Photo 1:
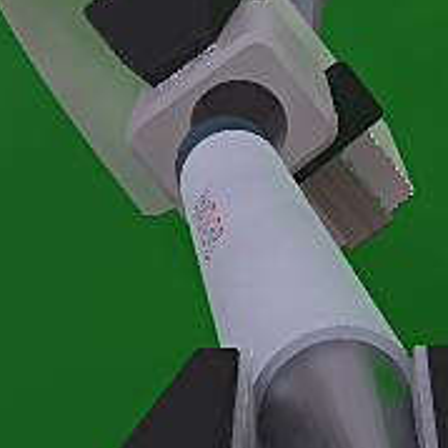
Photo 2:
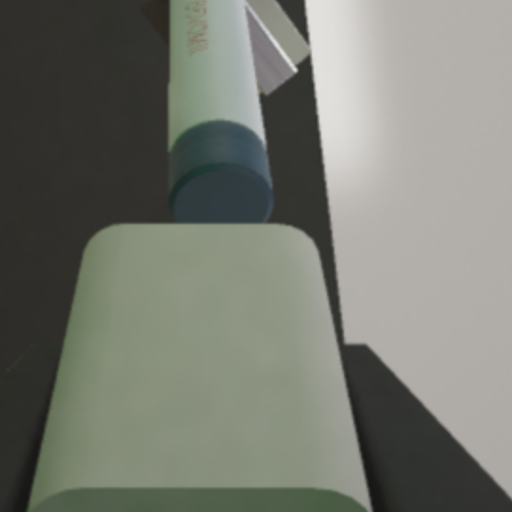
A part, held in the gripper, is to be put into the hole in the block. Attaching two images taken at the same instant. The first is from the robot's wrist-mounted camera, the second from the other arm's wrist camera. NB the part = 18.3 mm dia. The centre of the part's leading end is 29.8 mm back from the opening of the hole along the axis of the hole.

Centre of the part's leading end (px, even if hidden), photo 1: [224, 162]
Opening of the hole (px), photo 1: [238, 127]
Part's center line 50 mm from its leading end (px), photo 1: [262, 250]
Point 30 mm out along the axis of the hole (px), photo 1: [236, 173]
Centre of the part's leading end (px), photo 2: [221, 207]
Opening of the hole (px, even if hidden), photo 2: [204, 323]
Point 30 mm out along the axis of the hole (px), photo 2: [204, 204]
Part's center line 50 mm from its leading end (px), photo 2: [210, 55]
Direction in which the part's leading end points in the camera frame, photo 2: [0.03, 0.50, -0.86]
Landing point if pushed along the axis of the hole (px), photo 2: [225, 326]
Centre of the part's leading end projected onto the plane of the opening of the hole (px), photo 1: [228, 118]
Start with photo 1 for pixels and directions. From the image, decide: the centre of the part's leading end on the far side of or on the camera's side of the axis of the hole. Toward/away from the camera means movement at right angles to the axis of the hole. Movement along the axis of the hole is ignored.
Camera's side
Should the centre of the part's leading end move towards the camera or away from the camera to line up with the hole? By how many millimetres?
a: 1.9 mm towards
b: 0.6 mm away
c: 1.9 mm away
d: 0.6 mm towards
c
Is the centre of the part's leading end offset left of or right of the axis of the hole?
Left
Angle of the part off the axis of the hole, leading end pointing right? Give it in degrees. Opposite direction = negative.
-8
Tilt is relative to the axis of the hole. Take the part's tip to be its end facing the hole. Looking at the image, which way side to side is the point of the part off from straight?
Left
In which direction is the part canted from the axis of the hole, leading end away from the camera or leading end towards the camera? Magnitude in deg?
Away, 4°
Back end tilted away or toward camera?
toward
